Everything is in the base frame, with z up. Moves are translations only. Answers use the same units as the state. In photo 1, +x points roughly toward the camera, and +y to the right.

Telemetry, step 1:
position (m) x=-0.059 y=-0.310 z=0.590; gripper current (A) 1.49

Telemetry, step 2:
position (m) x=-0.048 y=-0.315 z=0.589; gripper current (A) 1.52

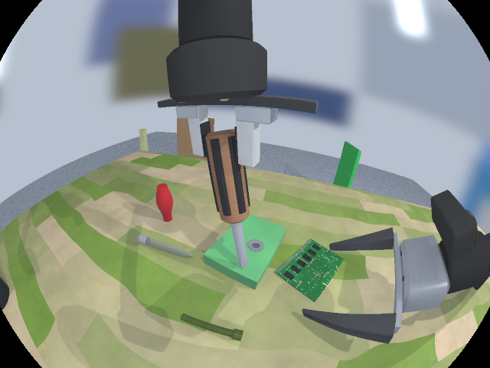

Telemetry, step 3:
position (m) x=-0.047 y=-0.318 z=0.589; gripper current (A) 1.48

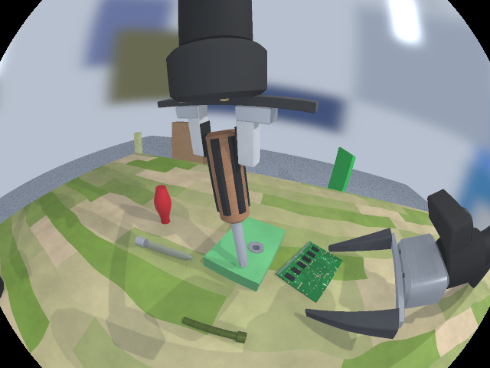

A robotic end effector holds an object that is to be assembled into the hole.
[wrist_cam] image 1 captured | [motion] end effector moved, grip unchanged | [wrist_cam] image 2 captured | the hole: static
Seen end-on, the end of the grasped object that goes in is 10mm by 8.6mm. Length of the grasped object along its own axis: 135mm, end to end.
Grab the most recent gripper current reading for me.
1.48 A
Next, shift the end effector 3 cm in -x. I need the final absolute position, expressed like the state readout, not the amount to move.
x=-0.077 y=-0.318 z=0.589
